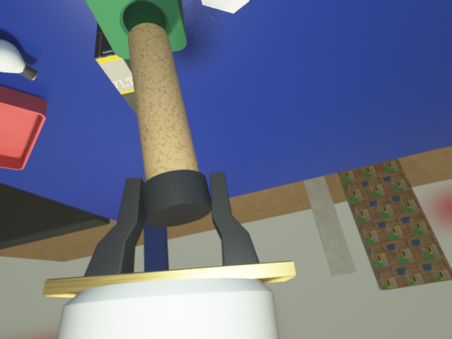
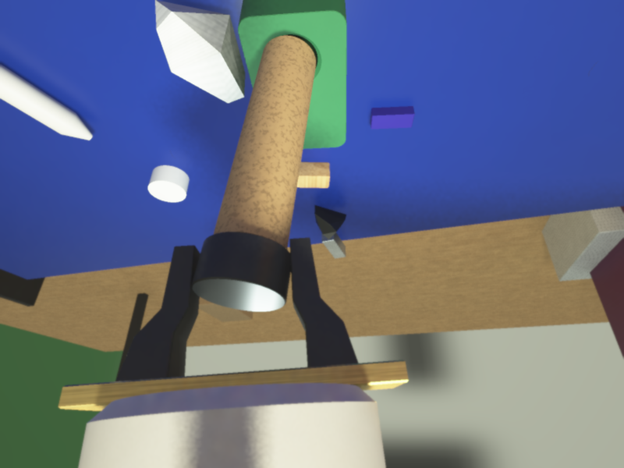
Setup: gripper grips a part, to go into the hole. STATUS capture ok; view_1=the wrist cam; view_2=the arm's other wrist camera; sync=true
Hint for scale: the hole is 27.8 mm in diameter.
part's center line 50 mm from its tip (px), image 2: (273,134)
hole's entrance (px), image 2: (291,61)
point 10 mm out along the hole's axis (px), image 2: (291,74)
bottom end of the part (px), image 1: (148,41)

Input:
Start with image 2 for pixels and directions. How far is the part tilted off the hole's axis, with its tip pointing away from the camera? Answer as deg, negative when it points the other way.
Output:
-1

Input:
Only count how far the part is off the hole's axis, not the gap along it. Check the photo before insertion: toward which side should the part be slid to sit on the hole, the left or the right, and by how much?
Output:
The right, 1 mm
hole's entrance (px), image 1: (145,24)

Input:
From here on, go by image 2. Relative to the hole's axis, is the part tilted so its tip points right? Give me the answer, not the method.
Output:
yes

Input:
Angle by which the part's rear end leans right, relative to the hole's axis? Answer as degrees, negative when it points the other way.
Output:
-6
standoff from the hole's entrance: 9 mm
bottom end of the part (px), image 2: (289,61)
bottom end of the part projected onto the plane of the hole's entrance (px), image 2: (289,50)
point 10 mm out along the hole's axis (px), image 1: (145,34)
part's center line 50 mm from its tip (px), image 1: (159,97)
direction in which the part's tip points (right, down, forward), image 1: [-0.24, -0.87, 0.43]
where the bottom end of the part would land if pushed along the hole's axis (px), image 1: (148,32)

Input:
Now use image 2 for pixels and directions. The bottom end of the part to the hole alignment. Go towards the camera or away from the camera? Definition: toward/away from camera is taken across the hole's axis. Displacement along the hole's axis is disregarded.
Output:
away

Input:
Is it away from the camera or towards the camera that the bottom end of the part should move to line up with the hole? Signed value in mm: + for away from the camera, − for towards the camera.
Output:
7

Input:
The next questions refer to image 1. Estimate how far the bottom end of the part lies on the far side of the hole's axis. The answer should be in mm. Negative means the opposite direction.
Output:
6

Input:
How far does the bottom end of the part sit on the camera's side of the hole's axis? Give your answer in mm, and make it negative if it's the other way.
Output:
-6
